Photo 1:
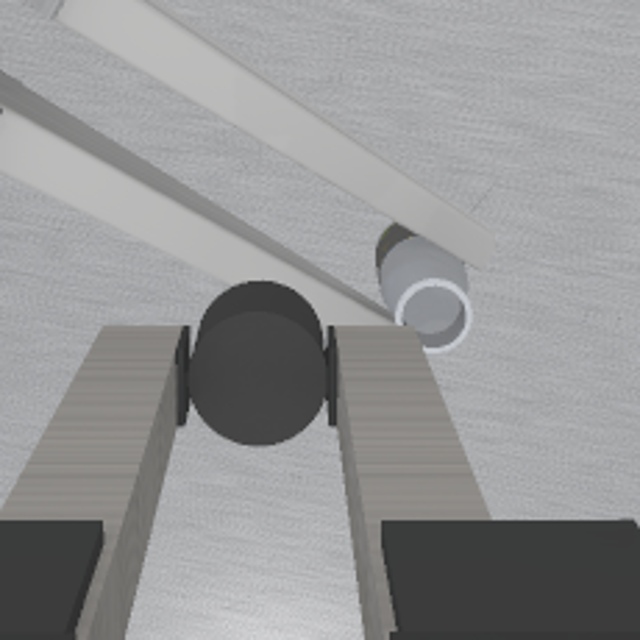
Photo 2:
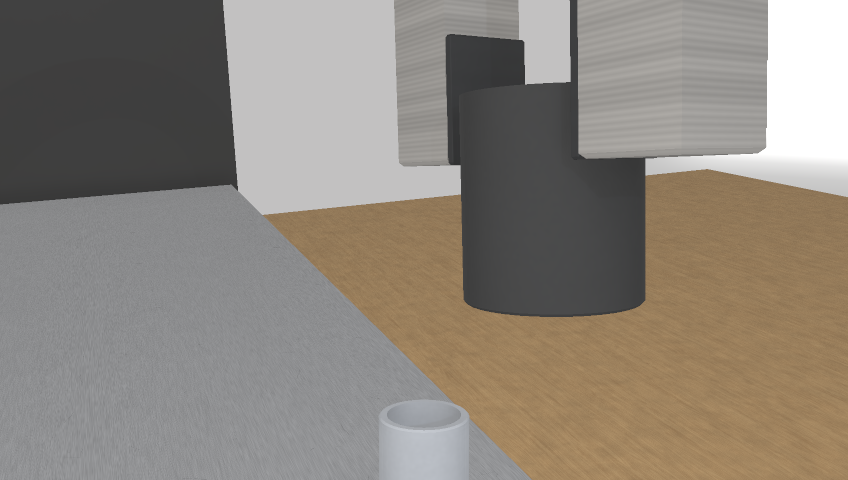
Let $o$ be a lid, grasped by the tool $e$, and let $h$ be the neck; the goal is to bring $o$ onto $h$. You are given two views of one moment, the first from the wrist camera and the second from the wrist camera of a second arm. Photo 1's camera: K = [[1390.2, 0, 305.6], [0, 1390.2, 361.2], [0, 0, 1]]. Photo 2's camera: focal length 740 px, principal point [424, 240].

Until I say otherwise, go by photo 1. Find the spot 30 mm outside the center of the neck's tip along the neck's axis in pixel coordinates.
[448, 364]
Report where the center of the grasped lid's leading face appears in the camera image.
[260, 341]
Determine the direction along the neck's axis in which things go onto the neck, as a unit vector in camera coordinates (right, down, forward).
[0.02, -0.26, 0.97]
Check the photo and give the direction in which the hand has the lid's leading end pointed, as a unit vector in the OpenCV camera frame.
[-0.02, -0.25, 0.97]
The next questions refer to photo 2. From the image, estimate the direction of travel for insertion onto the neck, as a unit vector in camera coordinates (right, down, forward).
[0.00, 0.99, 0.12]
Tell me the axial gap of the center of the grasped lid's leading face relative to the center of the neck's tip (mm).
21.3
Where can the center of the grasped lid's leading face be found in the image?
[552, 300]
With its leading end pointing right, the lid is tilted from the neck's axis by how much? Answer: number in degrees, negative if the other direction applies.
2
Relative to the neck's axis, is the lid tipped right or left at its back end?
left
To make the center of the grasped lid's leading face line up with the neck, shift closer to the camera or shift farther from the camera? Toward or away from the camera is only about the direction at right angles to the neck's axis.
farther
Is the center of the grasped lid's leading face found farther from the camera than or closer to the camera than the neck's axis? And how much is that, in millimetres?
22.9 mm closer
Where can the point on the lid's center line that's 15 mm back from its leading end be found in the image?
[550, 158]
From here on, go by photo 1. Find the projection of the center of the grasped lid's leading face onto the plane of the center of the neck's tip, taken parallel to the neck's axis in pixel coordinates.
[267, 310]
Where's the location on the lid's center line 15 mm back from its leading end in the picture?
[258, 367]
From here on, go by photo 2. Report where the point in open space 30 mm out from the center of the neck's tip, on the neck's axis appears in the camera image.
[423, 203]
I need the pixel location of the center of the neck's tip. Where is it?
[423, 414]
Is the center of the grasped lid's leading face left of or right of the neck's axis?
right
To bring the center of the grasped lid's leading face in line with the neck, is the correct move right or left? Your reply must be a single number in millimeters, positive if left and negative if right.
15.5
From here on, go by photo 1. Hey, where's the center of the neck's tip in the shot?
[434, 317]
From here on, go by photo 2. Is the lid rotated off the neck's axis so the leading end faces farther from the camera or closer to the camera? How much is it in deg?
1 degree closer
